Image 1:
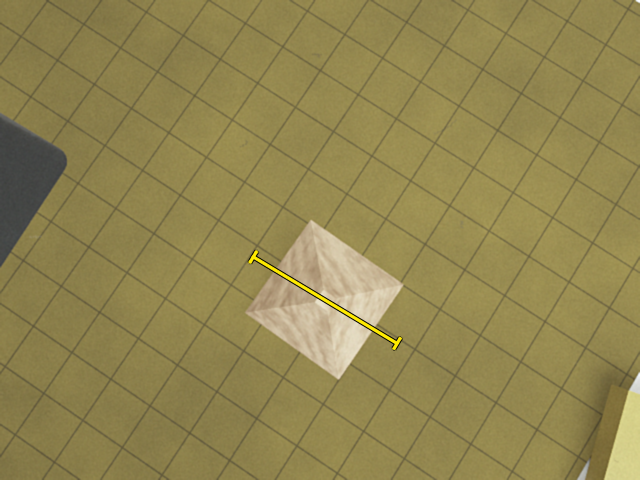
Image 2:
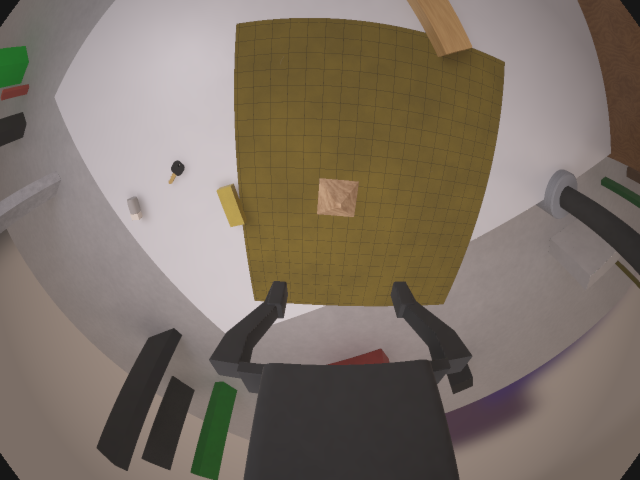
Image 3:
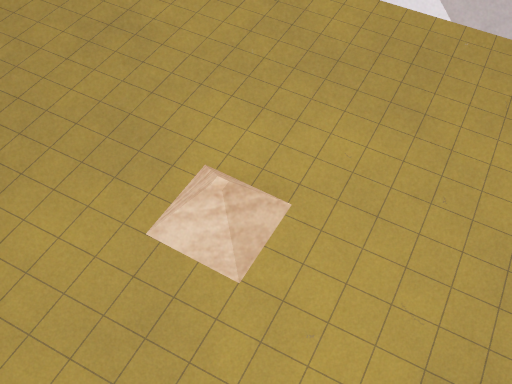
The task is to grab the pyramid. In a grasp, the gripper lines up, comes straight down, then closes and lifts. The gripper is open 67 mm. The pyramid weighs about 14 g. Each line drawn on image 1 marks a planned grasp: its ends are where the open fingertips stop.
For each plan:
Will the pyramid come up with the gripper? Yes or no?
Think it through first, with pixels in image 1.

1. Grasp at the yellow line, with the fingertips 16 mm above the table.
Open fingertips: [253, 256] and [397, 343]
Way in: clear.
The fingers overlap it by 11 mm from their tips.
They meet a corner or a slope.
That's too steep for friction to hold.
Answer: No
